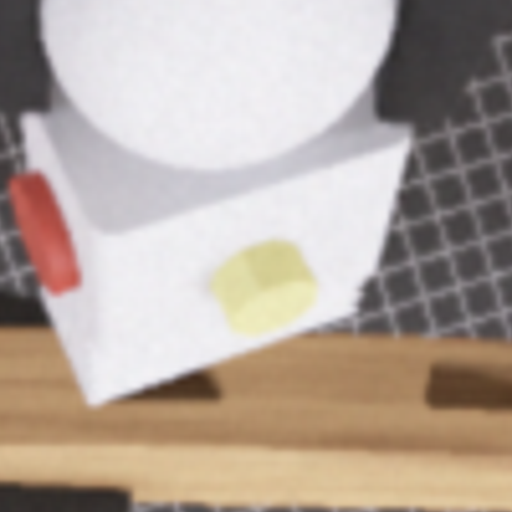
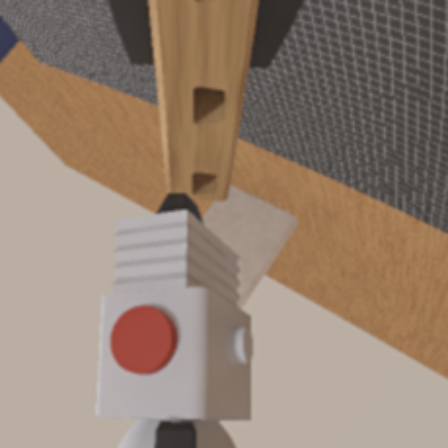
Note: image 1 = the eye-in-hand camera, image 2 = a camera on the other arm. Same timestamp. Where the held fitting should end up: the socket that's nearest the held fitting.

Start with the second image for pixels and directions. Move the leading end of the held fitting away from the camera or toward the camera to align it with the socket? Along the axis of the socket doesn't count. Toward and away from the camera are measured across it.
Toward
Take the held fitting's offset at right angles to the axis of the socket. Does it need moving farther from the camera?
No.
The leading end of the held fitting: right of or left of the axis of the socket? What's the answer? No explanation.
Left
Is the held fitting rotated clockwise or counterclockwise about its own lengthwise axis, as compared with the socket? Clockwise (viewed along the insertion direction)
Counterclockwise
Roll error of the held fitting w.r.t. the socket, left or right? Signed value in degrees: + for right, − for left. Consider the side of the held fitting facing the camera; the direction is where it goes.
-23
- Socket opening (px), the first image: (159,375)
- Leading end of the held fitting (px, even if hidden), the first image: (196,338)
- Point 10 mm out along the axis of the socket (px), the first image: (160,341)
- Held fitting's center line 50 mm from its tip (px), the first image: (214,83)
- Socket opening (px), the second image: (209,106)
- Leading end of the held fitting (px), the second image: (183,200)
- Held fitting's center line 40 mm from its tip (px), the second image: (180,380)
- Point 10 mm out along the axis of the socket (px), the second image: (210,143)
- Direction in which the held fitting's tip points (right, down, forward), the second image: [0.03, -0.95, 0.30]
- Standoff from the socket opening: 22.2 mm
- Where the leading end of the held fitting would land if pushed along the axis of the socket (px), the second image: (184,115)
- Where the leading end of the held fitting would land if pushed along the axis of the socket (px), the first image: (190,416)
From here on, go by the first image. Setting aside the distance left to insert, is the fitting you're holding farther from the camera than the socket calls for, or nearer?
Nearer
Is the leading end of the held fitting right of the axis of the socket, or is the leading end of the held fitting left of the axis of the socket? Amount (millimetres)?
Right, 4.4 mm
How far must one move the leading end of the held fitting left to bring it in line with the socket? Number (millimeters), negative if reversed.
4.4
